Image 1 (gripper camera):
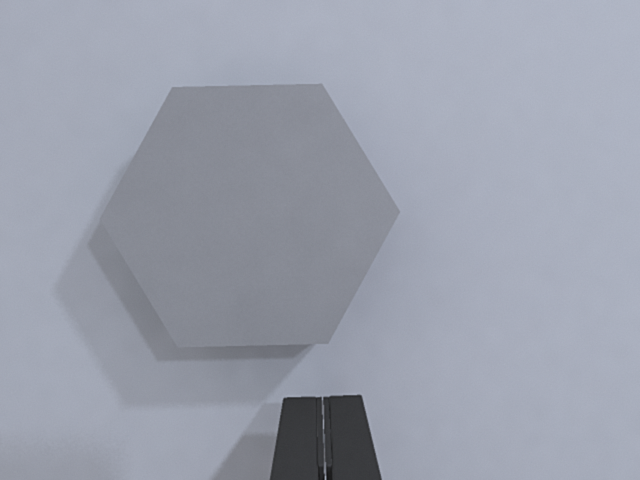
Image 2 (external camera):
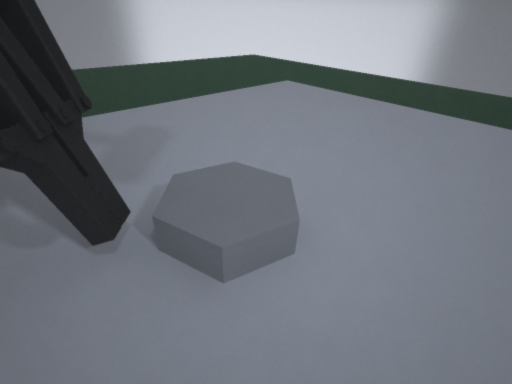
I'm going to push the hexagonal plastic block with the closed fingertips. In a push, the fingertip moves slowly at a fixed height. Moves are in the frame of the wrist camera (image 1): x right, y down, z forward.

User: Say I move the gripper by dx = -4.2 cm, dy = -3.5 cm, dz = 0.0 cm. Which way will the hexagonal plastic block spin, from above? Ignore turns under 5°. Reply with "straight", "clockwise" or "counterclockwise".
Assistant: clockwise

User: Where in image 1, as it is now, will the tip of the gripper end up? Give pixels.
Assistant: (148, 269)

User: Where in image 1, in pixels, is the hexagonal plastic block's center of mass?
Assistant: (254, 217)
